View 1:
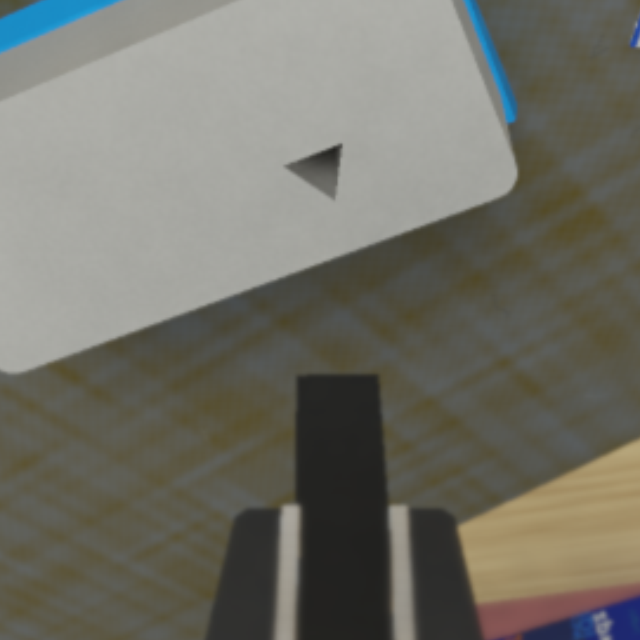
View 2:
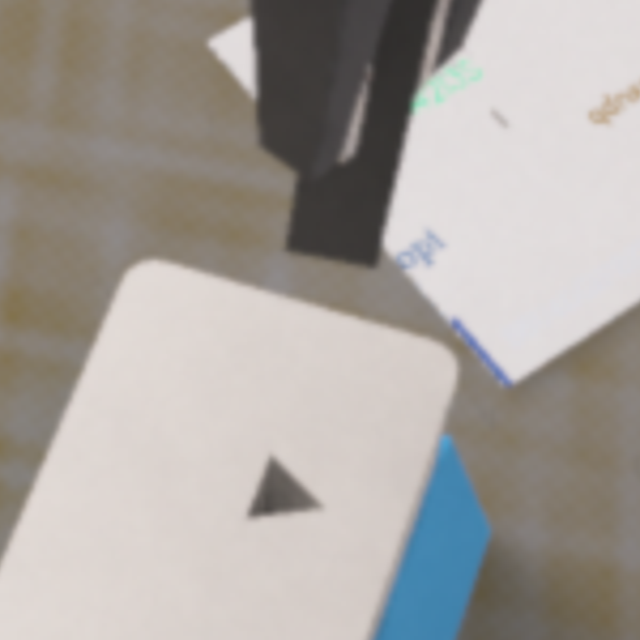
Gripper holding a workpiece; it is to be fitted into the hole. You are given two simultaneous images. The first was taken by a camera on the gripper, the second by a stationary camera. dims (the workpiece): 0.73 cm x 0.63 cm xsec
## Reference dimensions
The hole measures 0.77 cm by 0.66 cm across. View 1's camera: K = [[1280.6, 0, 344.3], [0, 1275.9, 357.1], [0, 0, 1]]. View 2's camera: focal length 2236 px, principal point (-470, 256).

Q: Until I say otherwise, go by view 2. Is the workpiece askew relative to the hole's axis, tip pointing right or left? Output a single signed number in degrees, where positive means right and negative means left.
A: -1.3
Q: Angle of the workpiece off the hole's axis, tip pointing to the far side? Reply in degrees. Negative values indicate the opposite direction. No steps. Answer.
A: -1.4
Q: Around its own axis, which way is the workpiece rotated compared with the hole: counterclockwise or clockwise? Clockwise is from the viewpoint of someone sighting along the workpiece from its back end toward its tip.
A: clockwise
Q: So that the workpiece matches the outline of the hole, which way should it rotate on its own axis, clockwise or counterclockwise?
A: counterclockwise
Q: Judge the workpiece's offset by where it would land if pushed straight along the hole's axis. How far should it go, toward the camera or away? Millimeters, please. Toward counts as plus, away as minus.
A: +2.2 mm
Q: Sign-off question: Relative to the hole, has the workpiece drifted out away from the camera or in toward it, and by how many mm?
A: Out away from the camera, 2.2 mm
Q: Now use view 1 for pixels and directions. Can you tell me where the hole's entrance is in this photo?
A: (320, 170)
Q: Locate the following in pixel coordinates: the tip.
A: (337, 393)
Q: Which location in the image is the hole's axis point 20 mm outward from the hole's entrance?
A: (315, 257)
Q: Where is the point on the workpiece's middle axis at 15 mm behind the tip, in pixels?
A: (341, 506)
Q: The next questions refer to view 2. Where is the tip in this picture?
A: (335, 239)
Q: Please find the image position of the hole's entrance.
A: (280, 493)
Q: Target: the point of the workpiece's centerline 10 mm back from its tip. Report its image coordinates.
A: (348, 169)
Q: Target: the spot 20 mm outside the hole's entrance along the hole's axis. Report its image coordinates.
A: (293, 397)
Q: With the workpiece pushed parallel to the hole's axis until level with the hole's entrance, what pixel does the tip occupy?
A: (299, 475)
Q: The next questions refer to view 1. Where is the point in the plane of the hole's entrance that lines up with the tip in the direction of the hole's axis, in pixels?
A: (342, 170)
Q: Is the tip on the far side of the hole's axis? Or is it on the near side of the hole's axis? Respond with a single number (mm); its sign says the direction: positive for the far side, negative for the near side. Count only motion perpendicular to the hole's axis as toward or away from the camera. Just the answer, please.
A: -0.1
